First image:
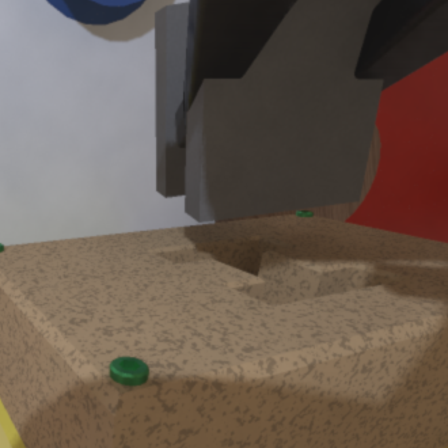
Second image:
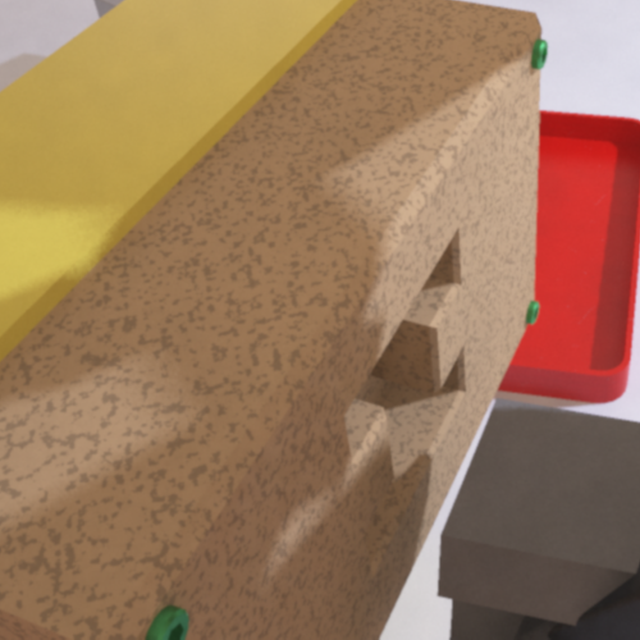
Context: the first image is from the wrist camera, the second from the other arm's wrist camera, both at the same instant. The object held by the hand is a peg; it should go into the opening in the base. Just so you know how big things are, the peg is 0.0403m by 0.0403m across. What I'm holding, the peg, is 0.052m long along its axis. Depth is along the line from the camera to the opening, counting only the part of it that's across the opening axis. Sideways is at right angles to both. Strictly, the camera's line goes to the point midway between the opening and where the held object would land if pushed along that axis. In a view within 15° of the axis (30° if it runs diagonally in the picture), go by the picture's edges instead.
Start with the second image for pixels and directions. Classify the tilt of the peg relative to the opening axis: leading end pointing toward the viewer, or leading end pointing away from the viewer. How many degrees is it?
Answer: 4 degrees toward
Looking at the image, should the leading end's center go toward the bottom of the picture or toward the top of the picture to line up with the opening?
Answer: Up
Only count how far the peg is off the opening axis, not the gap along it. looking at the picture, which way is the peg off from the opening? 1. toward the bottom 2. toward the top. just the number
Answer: 1
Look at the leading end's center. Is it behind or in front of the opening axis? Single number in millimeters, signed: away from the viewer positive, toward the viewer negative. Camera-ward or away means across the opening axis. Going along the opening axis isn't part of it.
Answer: 12.4
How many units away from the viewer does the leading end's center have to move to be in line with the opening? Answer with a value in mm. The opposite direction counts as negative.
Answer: -12.4
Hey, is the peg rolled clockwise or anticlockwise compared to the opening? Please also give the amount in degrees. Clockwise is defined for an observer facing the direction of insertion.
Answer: 20 degrees clockwise
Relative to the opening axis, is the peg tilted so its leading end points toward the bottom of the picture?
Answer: Yes
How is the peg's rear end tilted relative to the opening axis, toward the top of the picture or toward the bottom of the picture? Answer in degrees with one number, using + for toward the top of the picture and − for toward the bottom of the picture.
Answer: 7
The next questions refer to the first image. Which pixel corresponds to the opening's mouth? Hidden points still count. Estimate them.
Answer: [264, 262]
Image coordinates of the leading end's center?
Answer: [242, 195]
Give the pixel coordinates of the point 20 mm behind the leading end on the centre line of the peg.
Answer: [248, 123]
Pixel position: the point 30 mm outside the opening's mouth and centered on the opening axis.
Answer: [291, 137]
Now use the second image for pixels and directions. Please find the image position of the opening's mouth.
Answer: [415, 401]
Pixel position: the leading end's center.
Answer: [465, 558]
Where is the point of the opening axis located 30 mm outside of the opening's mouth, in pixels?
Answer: [589, 452]
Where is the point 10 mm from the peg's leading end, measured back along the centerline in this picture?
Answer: [522, 570]
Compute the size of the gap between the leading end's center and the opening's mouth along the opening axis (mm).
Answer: 13.0
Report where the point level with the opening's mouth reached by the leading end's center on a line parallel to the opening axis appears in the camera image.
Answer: [395, 534]
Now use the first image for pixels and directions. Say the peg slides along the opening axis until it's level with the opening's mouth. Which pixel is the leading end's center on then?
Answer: [234, 237]
